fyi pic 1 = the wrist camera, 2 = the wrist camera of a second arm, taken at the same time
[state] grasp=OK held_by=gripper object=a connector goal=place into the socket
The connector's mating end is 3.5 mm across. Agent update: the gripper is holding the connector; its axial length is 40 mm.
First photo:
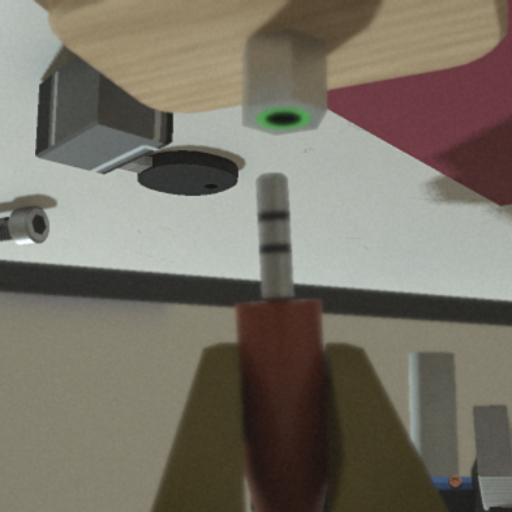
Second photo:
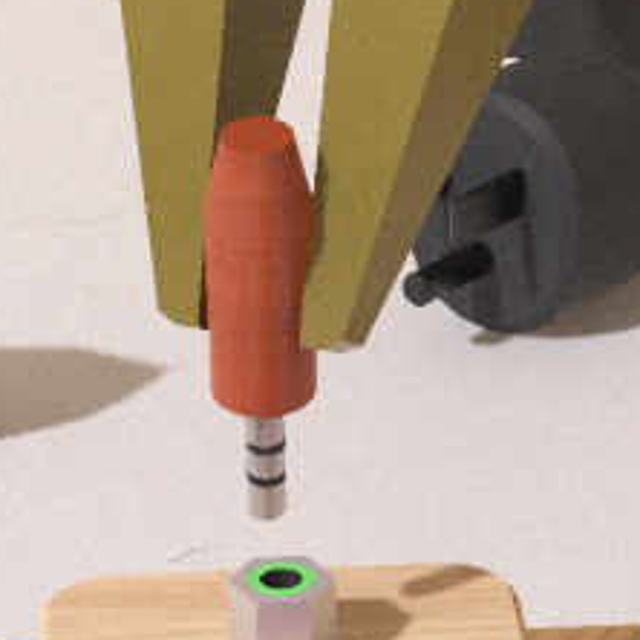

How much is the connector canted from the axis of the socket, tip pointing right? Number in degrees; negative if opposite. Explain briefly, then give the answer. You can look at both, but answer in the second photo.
Tip at [267, 512]
30 mm back along its center line: [259, 233]
If it were straight, that would be at [260, 204]
The difference has a component of 1.2 px left
At about 11.61 px/mm, that's 1.2 / 11.61 = 0.1 mm
Its rear end leans asin(0.1 / 30) = 0° that way
Answer: 0

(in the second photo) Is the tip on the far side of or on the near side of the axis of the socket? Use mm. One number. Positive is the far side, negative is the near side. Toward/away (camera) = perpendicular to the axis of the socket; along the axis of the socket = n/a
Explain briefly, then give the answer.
The second photo: tip at [267, 512], socket at [281, 579]
The first photo: tip at [271, 174], socket at [283, 118]
Let g be the gap along the axis, d the offset away from the second photo's camera, and s the offset to the right in the second photo
s ≈ -1.1 mm
In the second photo it looks 6.1 mm out along the axis: 0.88 g + 0.48 d = 6.1
In the first photo it looks 6.0 mm out along the axis: 0.92 g - 0.37 d - 0.12 s = 6.0
Solving: g = 6.6 mm, d = 0.6 mm
Answer: 0.6

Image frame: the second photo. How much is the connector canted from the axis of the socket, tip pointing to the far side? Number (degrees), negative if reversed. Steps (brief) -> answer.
If it were straight, the connector would be seen about 63° from end-on
It's seen about 52° from end-on
Its rear end leans 63 - 52 = 11° to the near side, so its tip points to the far side
Answer: 11
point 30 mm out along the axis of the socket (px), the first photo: [282, 389]
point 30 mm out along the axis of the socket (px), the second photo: [275, 277]
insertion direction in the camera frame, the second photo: [0.02, 0.89, 0.45]
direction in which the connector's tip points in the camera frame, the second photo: [0.02, 0.80, 0.60]
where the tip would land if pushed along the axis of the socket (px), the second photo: [269, 576]
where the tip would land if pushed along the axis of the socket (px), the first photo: [271, 118]

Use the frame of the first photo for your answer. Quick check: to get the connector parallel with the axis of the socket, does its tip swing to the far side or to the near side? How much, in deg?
far side, 10°

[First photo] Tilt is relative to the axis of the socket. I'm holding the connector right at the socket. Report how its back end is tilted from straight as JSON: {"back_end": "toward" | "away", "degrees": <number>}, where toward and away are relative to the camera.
{"back_end": "away", "degrees": 10}

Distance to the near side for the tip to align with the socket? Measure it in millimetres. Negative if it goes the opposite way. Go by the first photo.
-0.2
